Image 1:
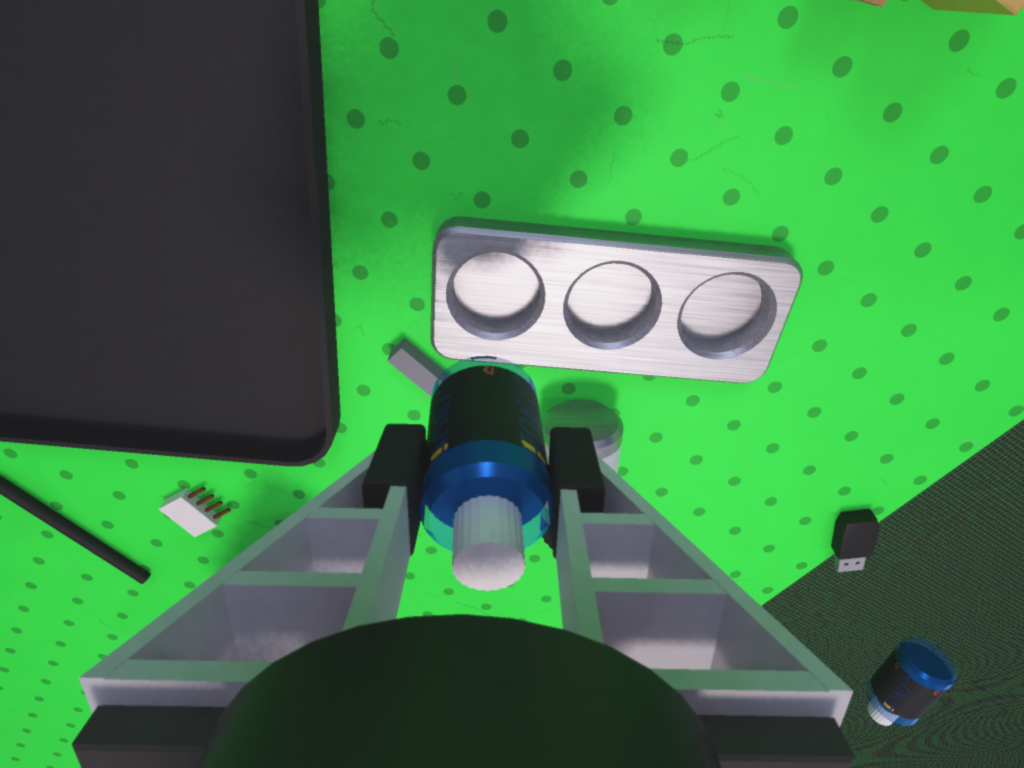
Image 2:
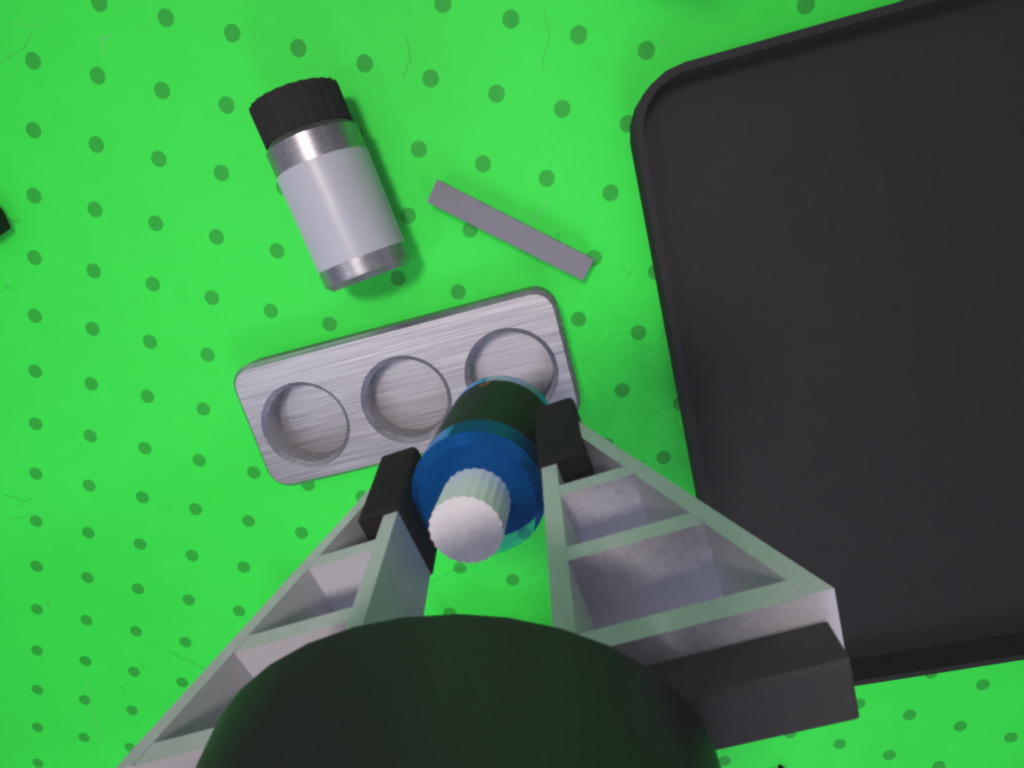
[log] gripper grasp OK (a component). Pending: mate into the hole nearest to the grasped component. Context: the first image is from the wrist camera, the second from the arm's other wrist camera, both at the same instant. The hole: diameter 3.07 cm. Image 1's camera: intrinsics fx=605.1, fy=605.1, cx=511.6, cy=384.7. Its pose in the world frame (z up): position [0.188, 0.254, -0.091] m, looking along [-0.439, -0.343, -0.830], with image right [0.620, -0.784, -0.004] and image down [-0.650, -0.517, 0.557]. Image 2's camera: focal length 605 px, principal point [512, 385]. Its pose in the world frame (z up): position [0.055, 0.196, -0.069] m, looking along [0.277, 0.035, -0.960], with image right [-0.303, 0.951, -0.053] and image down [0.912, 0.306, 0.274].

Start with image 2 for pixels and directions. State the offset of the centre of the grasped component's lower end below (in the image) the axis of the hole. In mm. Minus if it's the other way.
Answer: -1.9
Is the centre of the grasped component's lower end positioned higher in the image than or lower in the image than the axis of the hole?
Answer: higher
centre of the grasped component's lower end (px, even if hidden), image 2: [503, 422]
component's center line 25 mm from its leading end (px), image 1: [485, 458]
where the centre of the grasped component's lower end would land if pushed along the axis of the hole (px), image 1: [491, 300]
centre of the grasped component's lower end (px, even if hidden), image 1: [484, 396]
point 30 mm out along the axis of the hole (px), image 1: [493, 340]
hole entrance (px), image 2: [511, 374]
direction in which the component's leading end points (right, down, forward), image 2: [0.11, -0.29, 0.95]
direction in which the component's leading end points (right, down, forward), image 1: [-0.05, -0.56, 0.83]
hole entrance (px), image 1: [495, 296]
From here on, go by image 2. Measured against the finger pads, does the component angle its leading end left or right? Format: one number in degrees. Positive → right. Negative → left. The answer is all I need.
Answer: 3
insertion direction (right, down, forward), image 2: [0.05, -0.27, 0.96]
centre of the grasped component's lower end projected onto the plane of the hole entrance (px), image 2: [513, 369]
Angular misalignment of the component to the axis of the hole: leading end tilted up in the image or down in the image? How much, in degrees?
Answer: up, 1°
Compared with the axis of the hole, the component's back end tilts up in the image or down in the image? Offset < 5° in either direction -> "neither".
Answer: neither
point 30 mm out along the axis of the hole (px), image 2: [506, 398]
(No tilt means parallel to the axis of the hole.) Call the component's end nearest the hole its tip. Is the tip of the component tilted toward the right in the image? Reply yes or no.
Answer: yes
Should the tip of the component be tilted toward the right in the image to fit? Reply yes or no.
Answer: no
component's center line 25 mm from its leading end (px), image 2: [490, 460]
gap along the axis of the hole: 57.9 mm
